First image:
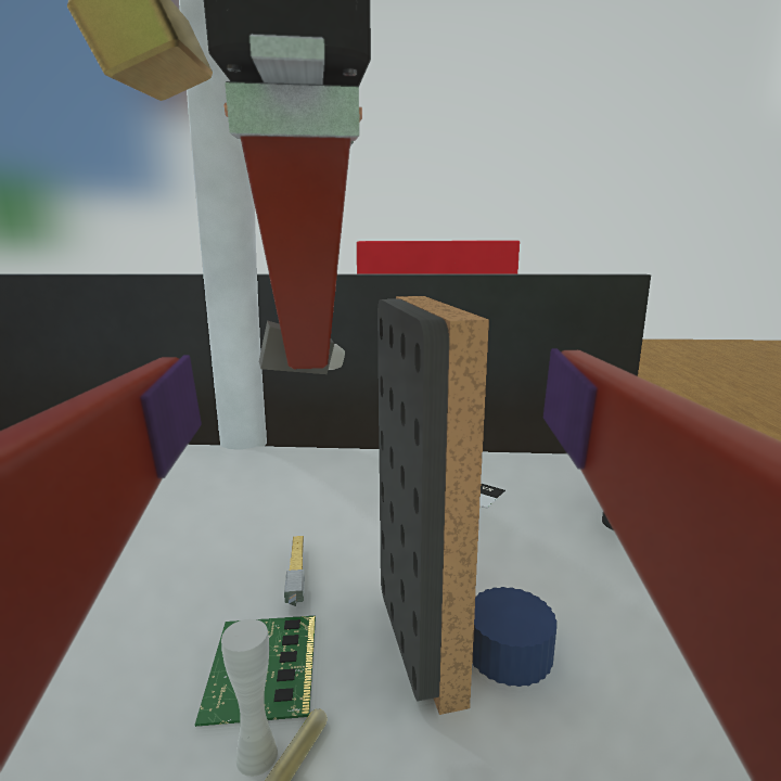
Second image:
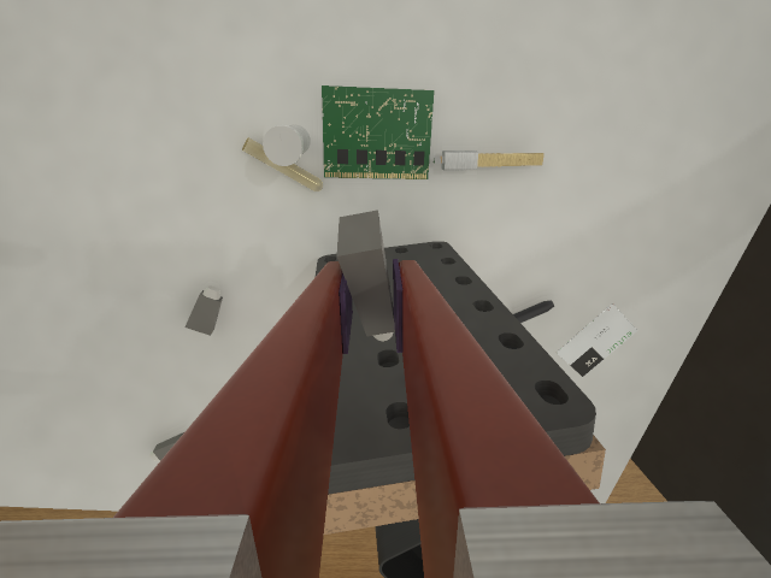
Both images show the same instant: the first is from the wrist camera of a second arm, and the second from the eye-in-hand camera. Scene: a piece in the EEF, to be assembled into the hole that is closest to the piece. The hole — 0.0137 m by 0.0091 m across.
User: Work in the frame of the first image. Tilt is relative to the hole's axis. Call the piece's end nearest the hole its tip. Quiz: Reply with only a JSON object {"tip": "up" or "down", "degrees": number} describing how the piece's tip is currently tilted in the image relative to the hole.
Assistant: {"tip": "down", "degrees": 13}

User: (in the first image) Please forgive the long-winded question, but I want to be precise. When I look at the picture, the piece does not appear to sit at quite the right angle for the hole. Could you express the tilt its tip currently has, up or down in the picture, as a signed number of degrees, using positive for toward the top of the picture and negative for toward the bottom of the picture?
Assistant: -13°

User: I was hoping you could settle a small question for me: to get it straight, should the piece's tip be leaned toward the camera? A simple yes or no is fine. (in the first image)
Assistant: Yes

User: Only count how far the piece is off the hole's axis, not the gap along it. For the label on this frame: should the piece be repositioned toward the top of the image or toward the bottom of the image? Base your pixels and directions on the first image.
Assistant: Top

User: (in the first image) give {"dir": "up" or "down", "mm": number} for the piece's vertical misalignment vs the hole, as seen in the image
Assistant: {"dir": "down", "mm": 4.6}

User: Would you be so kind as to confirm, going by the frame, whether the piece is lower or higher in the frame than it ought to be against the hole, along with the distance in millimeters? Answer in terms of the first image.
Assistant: Lower, 4.6 mm

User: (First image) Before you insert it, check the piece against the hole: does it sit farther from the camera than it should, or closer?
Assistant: Closer
